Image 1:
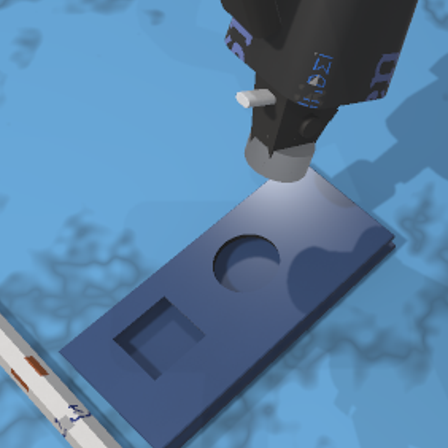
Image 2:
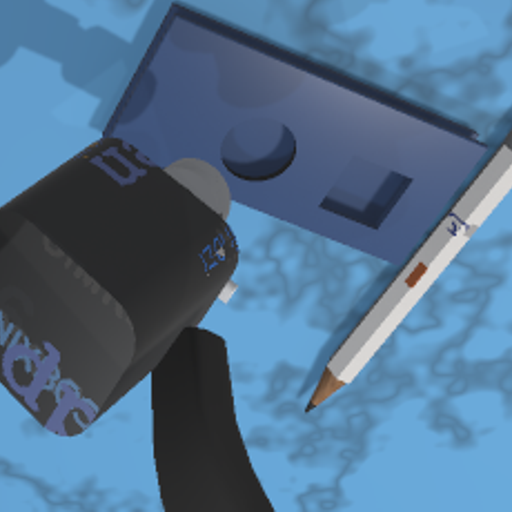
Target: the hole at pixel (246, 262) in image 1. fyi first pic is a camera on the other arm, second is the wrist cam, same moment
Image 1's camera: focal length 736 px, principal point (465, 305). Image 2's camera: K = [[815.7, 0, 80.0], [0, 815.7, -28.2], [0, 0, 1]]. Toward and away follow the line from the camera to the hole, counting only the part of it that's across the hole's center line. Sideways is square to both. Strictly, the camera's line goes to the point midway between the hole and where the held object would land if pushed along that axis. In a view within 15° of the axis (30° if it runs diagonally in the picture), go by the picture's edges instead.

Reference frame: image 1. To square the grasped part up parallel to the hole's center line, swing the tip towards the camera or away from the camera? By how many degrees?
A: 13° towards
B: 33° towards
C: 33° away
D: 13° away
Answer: D

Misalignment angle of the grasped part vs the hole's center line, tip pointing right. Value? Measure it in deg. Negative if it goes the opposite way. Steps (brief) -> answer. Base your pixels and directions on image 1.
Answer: Tip at (275, 163)
50 mm back along its center line: (329, 9)
If it were straight, that would be at (236, 40)
The difference has a component of 103.6 px right
At about 4.02 px/mm, that's 103.6 / 4.02 = 25.8 mm
Its rear end leans asin(25.8 / 50) = 31° that way, so its tip points left
=> -31

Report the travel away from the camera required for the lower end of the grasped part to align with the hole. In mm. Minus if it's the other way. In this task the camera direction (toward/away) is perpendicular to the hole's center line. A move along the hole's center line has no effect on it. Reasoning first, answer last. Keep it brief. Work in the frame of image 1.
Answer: Image 1: tip at (275, 163), hole at (246, 262)
Image 2: tip at (196, 194), hole at (258, 150)
Let g be the gap along the axis, d the offset away from image 1's camera, and s the offset to the right in image 1
s ≈ 19.0 mm
In image 1 it looks 23.8 mm out along the axis: 0.51 g + 0.86 d - 0.06 s = 23.8
In image 2 it looks -18.0 mm across the axis (right is positive): -0.93 d - 0.37 s = -18.0
Solving: g = 29.0 mm, d = 11.8 mm
=> -11.8

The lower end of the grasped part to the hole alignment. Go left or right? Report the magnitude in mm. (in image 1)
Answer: left, 19.0 mm
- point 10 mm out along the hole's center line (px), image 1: (239, 247)
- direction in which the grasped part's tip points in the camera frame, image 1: [-0.43, 0.69, 0.58]
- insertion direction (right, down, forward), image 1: [-0.05, 0.41, 0.91]
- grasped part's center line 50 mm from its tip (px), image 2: (98, 270)
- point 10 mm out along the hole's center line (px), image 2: (265, 171)
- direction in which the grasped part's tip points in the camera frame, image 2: [0.50, -0.07, 0.86]
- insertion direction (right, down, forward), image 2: [0.02, -0.37, 0.93]
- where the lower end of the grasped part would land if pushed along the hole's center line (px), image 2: (184, 129)
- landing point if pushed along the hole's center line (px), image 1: (291, 215)
